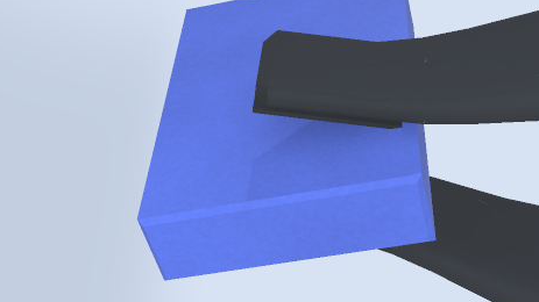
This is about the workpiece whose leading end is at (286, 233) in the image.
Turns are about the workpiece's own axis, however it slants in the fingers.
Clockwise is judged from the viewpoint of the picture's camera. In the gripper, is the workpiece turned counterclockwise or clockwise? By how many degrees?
counterclockwise, 19.0°
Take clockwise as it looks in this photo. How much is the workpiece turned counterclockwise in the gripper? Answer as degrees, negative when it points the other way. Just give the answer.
+19.0
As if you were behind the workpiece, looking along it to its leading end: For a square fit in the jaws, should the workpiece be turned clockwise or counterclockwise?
counterclockwise
